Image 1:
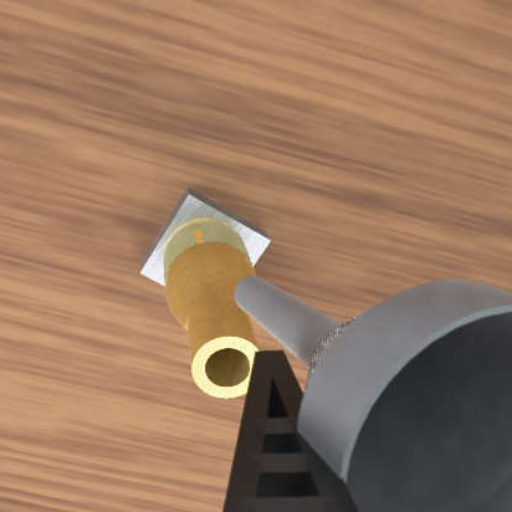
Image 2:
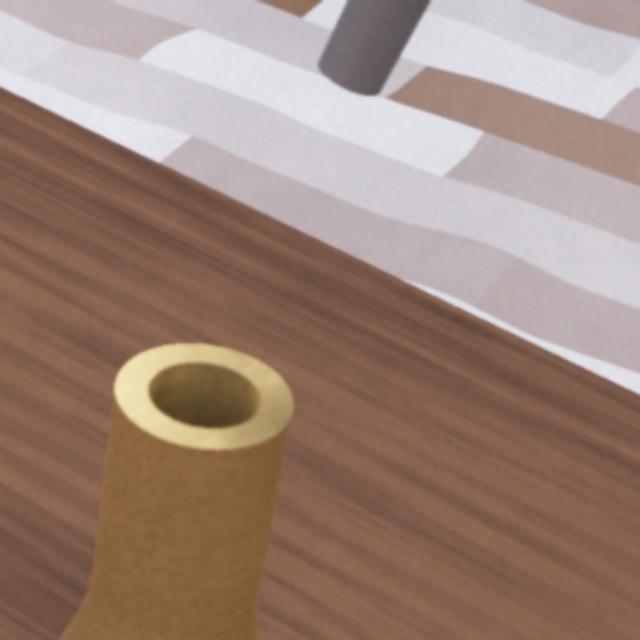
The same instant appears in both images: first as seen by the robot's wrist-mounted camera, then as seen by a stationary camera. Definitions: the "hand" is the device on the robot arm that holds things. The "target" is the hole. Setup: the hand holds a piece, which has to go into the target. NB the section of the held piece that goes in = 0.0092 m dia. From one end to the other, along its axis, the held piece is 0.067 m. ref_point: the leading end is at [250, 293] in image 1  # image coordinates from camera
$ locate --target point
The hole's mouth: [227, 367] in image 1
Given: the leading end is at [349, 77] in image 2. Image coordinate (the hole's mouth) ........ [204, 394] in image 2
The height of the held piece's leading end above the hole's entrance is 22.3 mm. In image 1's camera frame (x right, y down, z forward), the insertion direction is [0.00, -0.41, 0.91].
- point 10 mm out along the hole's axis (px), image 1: [232, 389]
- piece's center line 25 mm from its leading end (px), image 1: [308, 333]
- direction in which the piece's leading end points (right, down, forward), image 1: [-0.25, -0.27, 0.93]
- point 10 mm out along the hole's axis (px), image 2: [216, 312]
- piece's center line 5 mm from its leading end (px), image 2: [370, 36]
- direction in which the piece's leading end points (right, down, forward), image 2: [-0.35, 0.73, 0.58]
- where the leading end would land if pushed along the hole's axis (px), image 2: [316, 257]
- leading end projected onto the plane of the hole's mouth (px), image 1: [237, 253]

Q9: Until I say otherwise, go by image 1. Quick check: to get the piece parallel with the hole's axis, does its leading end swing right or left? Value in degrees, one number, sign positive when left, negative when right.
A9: -16

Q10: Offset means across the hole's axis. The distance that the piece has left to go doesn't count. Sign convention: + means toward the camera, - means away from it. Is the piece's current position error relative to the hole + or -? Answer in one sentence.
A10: The error is +.

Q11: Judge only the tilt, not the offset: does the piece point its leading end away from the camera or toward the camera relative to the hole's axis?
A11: away

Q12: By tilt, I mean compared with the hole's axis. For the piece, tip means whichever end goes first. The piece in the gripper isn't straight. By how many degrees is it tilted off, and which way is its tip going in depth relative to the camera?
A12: 4°, tip away from the camera

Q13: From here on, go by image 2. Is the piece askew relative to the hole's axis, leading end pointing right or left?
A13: left

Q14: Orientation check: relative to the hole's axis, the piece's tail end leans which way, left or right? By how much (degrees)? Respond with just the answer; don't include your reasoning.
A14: 16 deg right
